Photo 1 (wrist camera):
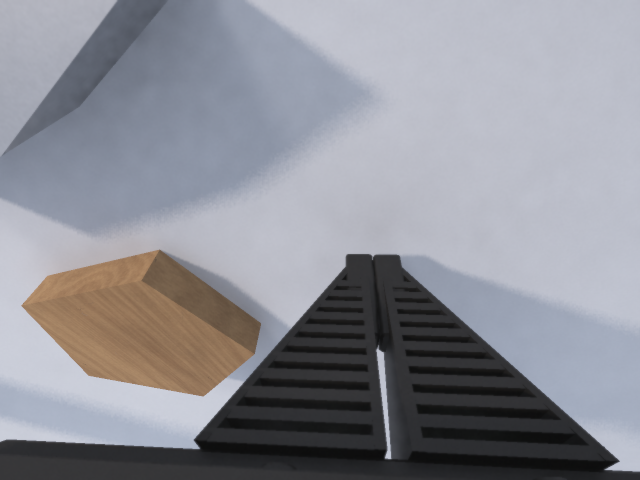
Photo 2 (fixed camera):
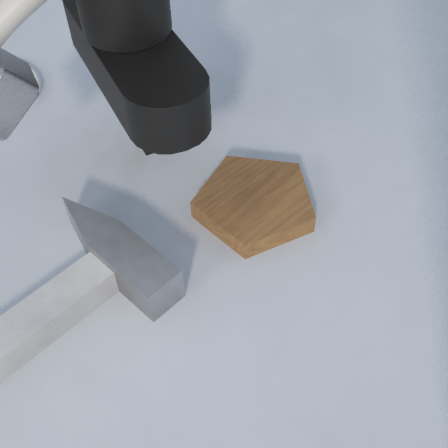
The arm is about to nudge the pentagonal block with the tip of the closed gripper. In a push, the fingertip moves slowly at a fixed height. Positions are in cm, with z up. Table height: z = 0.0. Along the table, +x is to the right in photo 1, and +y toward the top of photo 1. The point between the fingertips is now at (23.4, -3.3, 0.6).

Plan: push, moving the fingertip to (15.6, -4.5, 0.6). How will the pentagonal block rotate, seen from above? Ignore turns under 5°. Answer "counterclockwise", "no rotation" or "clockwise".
counterclockwise

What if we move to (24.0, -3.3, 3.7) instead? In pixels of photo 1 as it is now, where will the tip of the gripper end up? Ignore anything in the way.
(412, 367)
